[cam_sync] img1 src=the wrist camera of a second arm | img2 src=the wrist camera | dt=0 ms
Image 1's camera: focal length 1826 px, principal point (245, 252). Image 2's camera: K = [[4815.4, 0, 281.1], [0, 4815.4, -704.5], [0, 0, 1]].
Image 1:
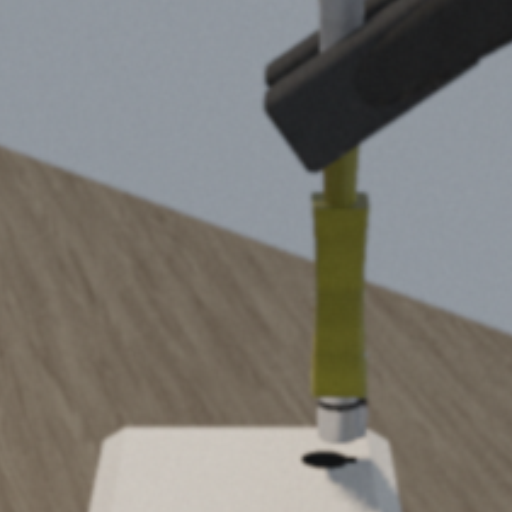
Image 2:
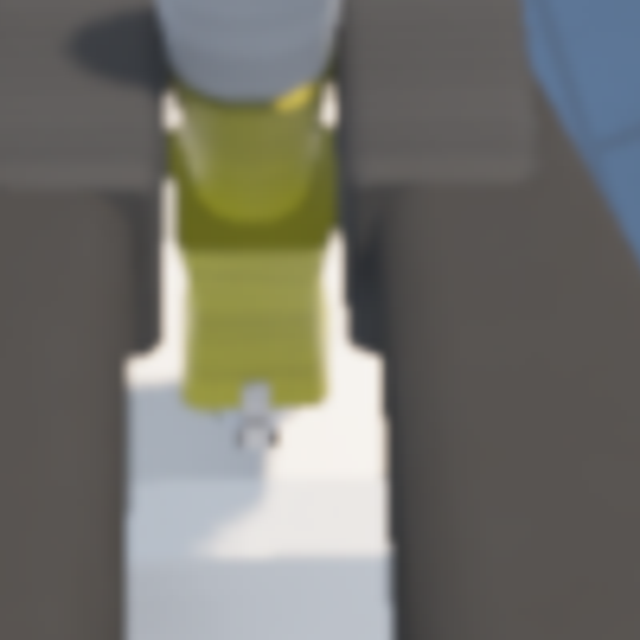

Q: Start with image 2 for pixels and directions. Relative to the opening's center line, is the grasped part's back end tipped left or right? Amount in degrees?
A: 0°
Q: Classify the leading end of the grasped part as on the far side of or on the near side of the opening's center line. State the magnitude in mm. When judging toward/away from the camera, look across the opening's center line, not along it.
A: near side, 1.2 mm
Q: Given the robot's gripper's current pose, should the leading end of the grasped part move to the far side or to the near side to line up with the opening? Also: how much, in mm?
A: far side, 1.2 mm
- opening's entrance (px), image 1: (325, 459)
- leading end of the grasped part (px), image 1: (338, 436)
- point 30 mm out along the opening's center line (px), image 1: (329, 140)
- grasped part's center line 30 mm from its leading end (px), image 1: (340, 115)
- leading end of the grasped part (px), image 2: (256, 387)
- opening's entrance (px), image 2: (256, 375)
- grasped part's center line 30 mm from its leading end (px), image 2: (250, 103)
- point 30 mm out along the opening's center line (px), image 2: (252, 101)
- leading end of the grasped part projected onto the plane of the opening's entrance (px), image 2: (256, 404)
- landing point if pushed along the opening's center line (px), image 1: (338, 459)
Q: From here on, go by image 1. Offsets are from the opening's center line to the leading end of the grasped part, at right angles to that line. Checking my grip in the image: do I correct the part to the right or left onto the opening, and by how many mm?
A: Left, 1.2 mm
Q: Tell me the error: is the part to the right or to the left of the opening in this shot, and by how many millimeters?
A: To the right, 1.2 millimeters
